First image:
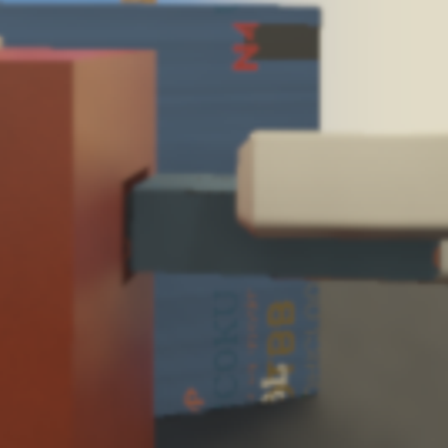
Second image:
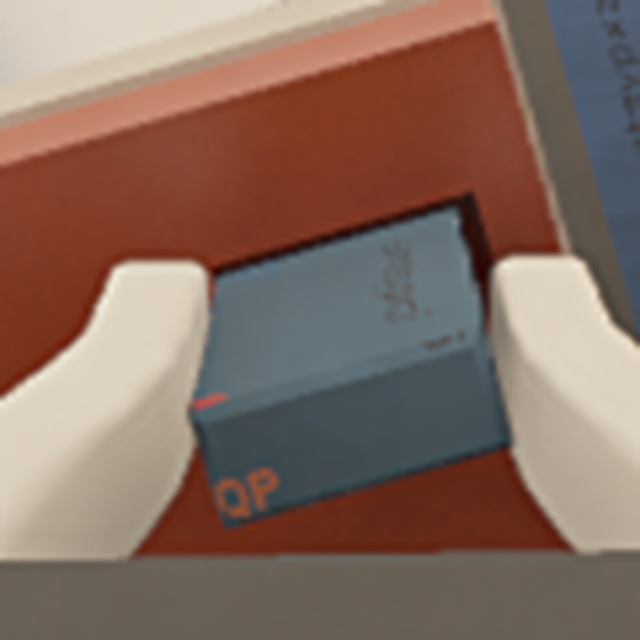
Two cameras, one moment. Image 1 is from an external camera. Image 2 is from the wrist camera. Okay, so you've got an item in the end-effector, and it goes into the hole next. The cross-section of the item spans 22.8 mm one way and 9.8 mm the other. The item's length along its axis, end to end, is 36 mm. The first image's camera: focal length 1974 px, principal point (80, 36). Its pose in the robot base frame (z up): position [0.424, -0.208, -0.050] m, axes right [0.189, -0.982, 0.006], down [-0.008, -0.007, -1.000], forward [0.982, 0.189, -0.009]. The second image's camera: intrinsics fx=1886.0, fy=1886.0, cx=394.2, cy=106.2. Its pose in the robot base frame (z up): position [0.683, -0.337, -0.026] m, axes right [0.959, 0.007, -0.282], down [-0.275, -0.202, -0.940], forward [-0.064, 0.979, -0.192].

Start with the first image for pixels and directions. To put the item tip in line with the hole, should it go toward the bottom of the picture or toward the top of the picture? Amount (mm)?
down, 0.4 mm
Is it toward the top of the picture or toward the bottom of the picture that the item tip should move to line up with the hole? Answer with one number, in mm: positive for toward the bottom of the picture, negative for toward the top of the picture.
0.4
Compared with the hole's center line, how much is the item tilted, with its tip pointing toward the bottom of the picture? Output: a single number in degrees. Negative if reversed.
0
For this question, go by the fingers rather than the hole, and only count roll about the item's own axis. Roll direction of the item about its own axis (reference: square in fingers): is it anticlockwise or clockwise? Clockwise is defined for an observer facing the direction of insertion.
anticlockwise
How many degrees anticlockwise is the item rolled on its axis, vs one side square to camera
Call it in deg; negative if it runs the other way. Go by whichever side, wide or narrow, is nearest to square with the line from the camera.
6
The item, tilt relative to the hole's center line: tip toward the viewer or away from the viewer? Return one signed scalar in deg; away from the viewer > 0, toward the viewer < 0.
0
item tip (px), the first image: (136, 220)
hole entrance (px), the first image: (136, 223)
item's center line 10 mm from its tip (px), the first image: (218, 222)
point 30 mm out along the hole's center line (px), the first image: (383, 228)
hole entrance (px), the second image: (360, 291)
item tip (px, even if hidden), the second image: (350, 289)
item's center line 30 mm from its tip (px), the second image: (351, 403)
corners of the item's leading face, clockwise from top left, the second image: (230, 282), (446, 219), (469, 297), (255, 359)
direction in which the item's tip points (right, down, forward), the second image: [-0.03, -0.20, 0.98]
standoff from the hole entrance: 0.2 mm
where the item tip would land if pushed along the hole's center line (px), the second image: (350, 289)
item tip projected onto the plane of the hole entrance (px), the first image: (135, 220)
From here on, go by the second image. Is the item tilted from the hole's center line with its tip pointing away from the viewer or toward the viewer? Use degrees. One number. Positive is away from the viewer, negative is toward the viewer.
0
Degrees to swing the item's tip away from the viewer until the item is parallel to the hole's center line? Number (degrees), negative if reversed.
0
